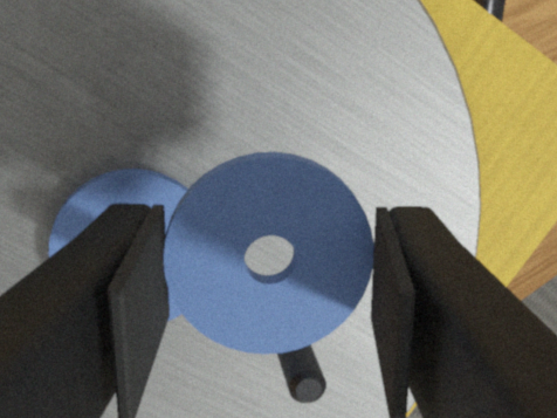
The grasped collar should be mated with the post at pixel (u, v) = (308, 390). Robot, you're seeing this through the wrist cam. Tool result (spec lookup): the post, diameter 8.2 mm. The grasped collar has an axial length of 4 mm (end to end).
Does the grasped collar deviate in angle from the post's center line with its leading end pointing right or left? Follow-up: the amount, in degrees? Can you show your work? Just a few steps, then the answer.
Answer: Leading end at x=268, y=251
10 mm back along its center line: x=273, y=273
If it were straight, that would be at x=276, y=272
The difference has a component of 2.9 px left
At about 5.94 px/mm, that's 2.9 / 5.94 = 0.5 mm
Its back end leans asin(0.5 / 10) = 3° that way, so its leading end points right
Answer: right, 3°

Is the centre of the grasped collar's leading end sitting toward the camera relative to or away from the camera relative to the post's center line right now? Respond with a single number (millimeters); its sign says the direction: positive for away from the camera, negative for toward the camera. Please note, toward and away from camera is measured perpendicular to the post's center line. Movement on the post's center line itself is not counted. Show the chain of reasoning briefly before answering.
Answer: Leading end at x=268, y=251, post at x=308, y=390
Gap along the axis ≈ 12.5 mm
Pushed straight on, it lands at x=259, y=228
Its miss has a component of 168.1 px toward the camera
Scale that way ≈ 4.41 px/mm
Offset = 168.1 / 4.41 = 38.1 mm
Answer: -38.1

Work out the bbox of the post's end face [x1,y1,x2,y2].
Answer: [296, 378, 321, 401]

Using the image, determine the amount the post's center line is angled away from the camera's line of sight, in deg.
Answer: 32°

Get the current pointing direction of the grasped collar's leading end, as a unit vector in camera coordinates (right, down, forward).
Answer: [-0.11, -0.36, 0.93]
